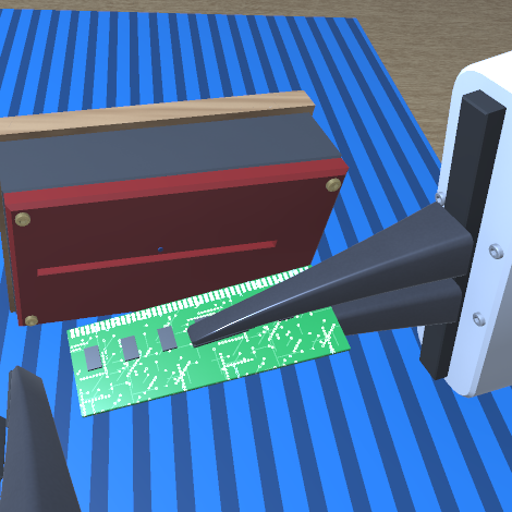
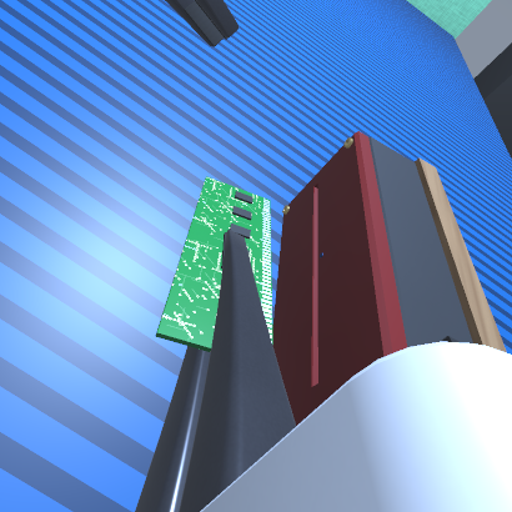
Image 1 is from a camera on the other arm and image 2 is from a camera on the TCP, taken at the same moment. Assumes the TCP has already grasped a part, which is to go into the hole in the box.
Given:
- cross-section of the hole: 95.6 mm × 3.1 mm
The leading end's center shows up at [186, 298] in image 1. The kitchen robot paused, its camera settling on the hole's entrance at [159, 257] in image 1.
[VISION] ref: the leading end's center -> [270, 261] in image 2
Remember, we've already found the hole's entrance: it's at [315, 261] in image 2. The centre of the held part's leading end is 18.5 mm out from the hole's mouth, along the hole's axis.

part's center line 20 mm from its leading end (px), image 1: [201, 345]
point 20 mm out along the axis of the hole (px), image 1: [173, 296]
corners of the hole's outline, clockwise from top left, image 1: [40, 269], [273, 241], [271, 246], [40, 275]
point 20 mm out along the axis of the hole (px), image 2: [274, 242]
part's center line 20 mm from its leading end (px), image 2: [224, 245]
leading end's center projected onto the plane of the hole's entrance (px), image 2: [309, 278]
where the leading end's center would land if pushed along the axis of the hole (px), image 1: [173, 263]
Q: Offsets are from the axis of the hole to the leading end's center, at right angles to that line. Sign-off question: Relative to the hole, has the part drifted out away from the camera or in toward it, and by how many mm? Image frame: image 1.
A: Out away from the camera, 6.2 mm
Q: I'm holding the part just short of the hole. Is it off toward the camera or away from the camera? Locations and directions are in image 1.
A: It's off away from the camera.
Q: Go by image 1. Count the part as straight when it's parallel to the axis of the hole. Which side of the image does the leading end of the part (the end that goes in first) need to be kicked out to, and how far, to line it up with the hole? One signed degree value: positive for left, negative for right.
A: 3°
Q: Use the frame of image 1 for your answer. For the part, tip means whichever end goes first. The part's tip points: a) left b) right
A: b
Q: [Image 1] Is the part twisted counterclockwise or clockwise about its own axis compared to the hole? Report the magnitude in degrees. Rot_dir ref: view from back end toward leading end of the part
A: counterclockwise, 15 deg
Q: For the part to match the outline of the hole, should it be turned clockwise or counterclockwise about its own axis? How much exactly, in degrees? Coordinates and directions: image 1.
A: clockwise, 15 deg
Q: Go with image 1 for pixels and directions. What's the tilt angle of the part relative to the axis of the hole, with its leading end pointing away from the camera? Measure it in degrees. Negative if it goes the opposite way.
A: -8
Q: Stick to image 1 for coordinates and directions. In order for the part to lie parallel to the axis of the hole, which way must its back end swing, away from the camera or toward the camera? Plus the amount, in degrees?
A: toward, 8 deg
